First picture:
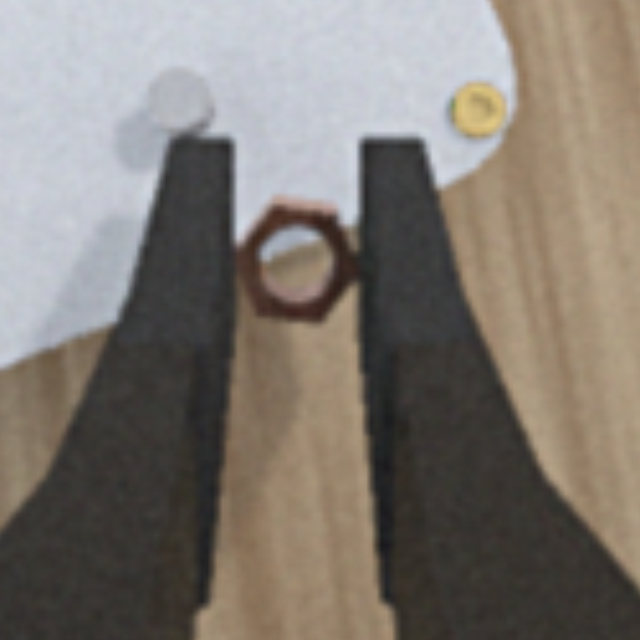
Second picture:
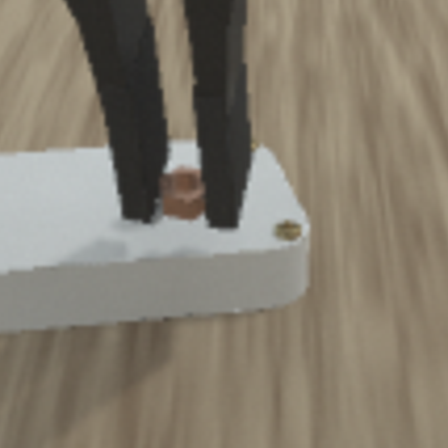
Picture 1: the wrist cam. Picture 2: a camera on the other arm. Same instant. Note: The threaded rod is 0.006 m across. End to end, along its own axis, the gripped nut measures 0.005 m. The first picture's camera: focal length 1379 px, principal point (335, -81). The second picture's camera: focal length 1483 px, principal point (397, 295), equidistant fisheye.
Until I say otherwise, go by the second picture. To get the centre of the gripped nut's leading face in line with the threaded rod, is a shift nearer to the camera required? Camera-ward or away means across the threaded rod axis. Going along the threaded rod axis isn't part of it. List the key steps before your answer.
Lower end at (187, 204), threaded rod at (148, 174)
Gap along the axis ≈ 1.2 mm
Pushed straight on, it lands at (187, 210)
Its miss has a component of 35.6 px nearer to the camera
Scale that way ≈ 2.26 px/mm
Offset = 35.6 / 2.26 = 15.8 mm
Answer: No

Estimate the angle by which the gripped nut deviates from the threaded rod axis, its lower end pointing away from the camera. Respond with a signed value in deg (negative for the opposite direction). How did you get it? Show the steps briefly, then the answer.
Lower end at (187, 204)
10 mm back along its center line: (184, 162)
If it were straight, that would be at (187, 156)
The difference has a component of 4.7 px nearer to the camera
At about 2.26 px/mm, that's 4.7 / 2.26 = 2.1 mm
Its back end leans asin(2.1 / 10) = 12° that way, so its lower end points further from the camera
Answer: 12

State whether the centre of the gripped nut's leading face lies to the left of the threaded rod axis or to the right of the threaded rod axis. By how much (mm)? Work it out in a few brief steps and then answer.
Lower end at (187, 204), threaded rod at (148, 174)
Gap along the axis ≈ 1.2 mm
Pushed straight on, it lands at (187, 210)
Its miss has a component of 38.6 px to the right
Scale that way ≈ 5.1 px/mm
Offset = 38.6 / 5.1 = 7.6 mm
Answer: 7.6 mm right
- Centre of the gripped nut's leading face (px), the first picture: (296, 251)
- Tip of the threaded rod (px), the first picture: (177, 98)
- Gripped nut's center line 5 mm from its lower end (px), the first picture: (296, 264)
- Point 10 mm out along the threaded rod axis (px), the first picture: (168, 85)
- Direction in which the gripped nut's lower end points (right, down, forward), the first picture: [-0.03, 0.02, 1.00]
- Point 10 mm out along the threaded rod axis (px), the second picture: (148, 128)
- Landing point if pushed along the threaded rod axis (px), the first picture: (296, 251)

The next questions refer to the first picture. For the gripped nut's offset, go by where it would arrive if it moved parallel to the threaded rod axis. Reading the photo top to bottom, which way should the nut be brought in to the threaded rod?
Toward the top

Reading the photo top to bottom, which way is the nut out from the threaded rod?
Toward the bottom

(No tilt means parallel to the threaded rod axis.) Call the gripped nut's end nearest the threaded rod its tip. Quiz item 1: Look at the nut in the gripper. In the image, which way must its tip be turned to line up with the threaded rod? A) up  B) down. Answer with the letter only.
B

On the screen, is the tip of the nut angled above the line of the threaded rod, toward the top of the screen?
Yes
